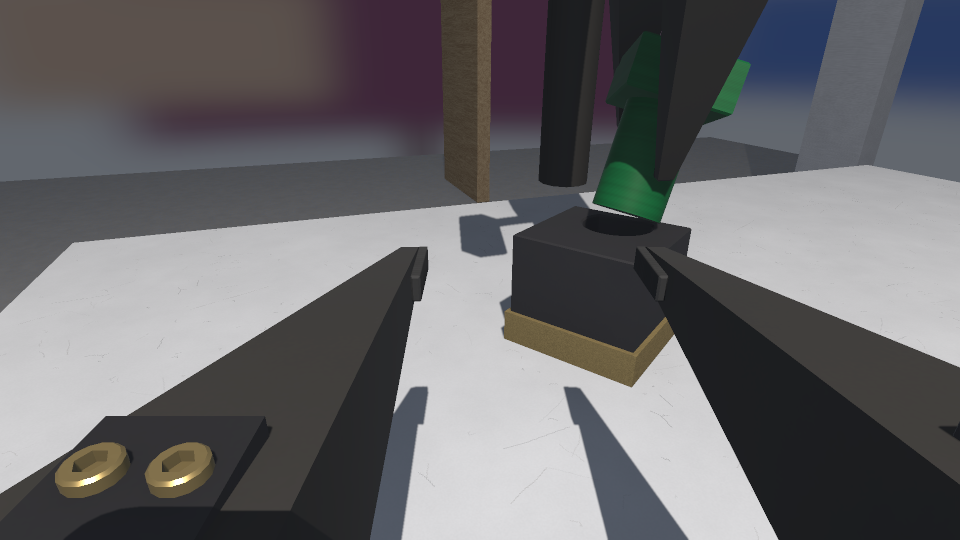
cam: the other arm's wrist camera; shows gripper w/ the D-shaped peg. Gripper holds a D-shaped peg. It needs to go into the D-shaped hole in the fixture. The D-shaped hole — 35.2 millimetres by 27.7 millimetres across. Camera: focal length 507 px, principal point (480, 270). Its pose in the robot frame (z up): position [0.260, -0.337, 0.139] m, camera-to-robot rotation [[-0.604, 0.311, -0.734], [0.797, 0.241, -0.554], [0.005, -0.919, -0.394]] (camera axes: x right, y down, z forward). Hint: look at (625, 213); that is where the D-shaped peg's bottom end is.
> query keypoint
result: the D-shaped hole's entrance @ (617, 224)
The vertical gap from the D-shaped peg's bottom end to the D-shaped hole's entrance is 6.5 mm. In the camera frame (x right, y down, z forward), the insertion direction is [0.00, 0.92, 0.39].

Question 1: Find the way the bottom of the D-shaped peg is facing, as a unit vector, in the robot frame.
[0.36, -0.09, -0.93]
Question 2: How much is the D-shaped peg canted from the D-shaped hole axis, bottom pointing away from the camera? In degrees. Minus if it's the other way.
-18
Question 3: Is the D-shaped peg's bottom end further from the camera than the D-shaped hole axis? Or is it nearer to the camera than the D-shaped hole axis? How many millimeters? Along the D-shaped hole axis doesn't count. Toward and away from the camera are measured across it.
1.0 mm nearer
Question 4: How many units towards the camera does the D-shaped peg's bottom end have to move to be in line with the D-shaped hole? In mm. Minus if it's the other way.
-1.0
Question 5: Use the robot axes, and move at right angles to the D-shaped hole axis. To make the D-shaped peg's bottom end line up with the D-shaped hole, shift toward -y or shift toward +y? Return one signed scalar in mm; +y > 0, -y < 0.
-3.7
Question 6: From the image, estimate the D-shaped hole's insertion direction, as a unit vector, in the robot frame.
[0.00, 0.00, -1.00]
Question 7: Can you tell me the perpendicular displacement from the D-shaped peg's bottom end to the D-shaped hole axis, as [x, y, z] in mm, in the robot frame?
[0.3, -3.7, 0.0]
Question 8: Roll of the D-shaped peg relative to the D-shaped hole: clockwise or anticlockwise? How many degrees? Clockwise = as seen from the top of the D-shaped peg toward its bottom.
32° anticlockwise
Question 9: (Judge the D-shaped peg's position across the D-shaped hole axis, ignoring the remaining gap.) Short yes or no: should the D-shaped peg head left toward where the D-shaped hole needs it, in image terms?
Yes
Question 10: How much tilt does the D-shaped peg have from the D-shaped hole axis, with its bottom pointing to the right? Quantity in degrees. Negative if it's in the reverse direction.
-12
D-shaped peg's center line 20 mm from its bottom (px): (639, 174)
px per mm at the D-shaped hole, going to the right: 2.0
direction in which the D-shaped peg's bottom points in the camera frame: [-0.29, 0.94, 0.15]
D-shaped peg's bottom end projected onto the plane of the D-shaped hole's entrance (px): (624, 225)
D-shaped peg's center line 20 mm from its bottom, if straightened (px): (630, 173)
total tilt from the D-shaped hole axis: 22°
